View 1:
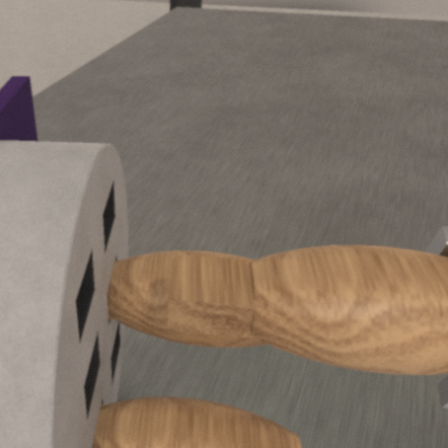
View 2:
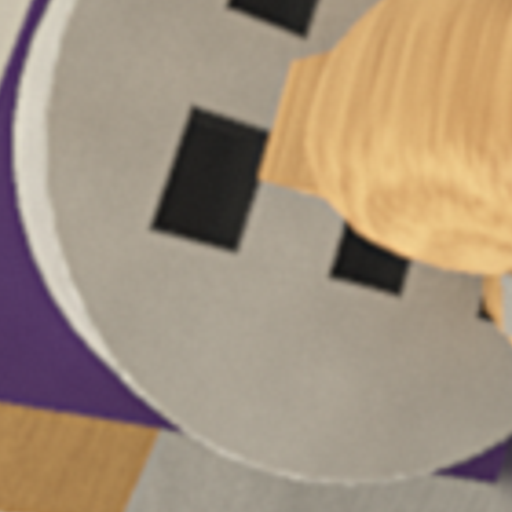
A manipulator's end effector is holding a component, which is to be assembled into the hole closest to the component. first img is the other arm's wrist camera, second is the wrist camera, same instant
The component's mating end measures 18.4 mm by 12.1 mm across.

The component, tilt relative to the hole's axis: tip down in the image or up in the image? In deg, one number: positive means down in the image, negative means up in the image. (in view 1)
1

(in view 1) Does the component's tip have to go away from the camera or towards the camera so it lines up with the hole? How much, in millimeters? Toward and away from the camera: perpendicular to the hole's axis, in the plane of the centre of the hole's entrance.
towards, 11 mm

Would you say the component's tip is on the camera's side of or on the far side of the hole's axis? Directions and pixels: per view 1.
far side

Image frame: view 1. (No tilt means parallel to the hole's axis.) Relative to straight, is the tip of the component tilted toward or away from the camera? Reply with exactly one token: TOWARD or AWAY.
TOWARD
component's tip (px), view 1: [169, 291]
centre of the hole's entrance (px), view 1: [86, 294]
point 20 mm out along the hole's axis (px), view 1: [159, 301]
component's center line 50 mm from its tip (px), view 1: [358, 305]
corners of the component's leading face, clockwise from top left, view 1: [170, 259], [169, 285], [167, 324], [168, 297]
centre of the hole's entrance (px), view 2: [214, 179]
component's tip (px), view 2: [306, 131]
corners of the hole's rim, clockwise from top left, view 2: [193, 107], [273, 134], [235, 250], [151, 228]
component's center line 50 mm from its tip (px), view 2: [476, 114]
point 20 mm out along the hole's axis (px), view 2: [252, 184]
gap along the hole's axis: 22 mm
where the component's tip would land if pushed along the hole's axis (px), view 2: [260, 133]
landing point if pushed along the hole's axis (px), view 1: [93, 284]

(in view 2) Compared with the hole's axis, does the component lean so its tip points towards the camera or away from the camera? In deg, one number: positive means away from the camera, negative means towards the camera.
-1

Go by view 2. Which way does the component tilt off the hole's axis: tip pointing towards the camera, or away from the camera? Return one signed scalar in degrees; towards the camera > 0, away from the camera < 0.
1
